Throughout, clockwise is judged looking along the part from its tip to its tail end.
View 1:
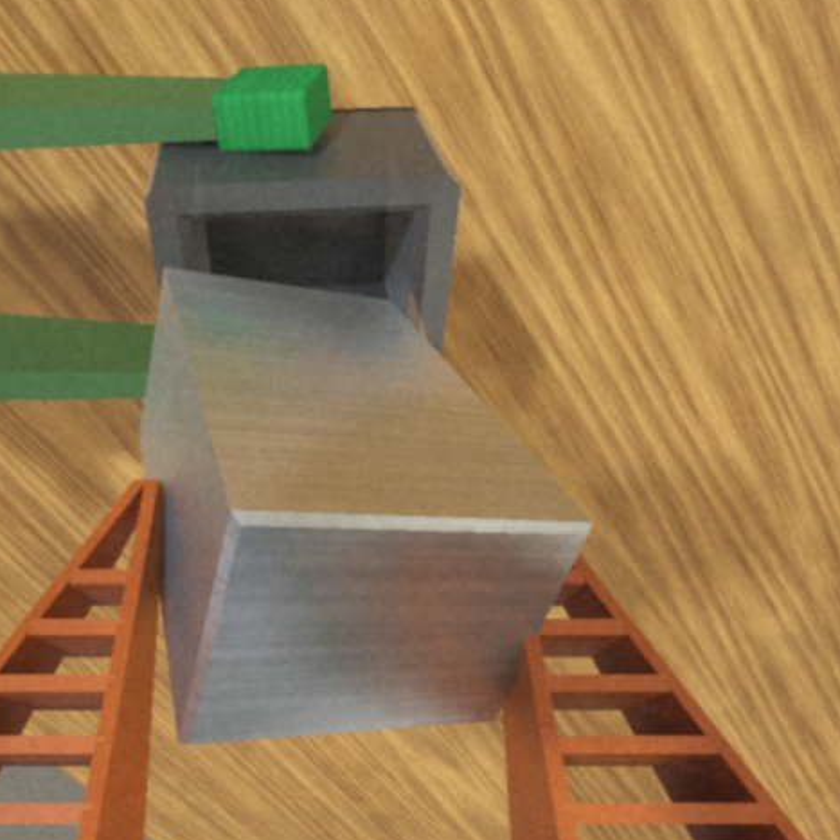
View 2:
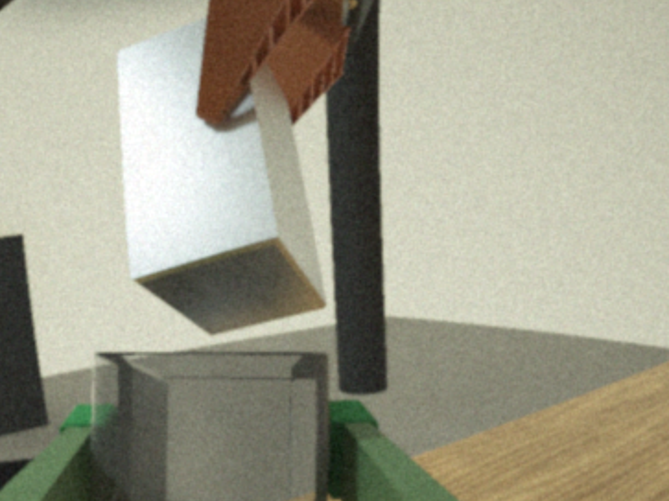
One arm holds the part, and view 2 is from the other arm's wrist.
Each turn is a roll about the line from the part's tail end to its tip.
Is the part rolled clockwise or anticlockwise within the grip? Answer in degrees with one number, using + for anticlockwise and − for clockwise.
+14
